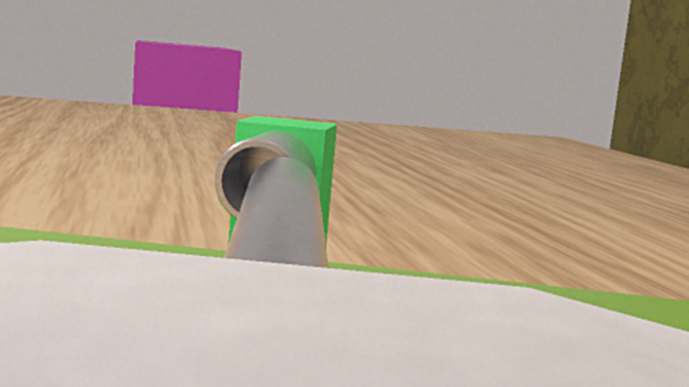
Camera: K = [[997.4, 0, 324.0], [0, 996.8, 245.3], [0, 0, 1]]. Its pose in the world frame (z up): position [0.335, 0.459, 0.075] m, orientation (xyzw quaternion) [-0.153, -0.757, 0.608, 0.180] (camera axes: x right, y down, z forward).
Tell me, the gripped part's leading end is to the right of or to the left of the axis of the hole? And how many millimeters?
Right, 7 mm
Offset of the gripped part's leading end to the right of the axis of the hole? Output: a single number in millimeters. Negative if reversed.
+7
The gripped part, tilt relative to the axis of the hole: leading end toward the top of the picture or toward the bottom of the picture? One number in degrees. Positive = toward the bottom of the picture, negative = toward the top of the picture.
-1.2
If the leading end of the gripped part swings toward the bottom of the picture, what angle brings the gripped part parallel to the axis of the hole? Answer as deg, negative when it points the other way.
+1.2
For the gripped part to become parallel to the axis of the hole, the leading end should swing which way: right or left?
Right
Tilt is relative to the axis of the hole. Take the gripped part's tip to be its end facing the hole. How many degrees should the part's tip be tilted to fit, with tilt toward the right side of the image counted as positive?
9.3°
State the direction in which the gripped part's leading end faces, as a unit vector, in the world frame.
[-0.43, -0.90, 0.01]
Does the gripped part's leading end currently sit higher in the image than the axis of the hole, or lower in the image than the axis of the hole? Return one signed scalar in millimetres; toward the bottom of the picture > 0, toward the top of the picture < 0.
+2
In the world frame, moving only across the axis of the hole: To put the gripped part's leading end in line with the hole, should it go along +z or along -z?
+z
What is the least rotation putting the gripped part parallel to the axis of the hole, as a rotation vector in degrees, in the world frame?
[0, 0, -9]
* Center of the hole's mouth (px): (256, 182)
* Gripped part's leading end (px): (283, 191)
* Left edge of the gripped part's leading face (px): (248, 192)
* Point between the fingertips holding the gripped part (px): (270, 331)
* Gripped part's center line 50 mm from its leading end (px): (279, 235)
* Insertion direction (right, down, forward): [0.14, -0.18, 0.97]
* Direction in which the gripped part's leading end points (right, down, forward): [-0.03, -0.20, 0.98]
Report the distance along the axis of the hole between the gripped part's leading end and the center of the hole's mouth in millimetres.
Hard to tell from nearly end-on: about 0 to 13 mm. A look from the side would settle it.
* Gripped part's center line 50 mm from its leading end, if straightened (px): (232, 229)
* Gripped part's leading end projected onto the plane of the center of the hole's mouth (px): (285, 190)
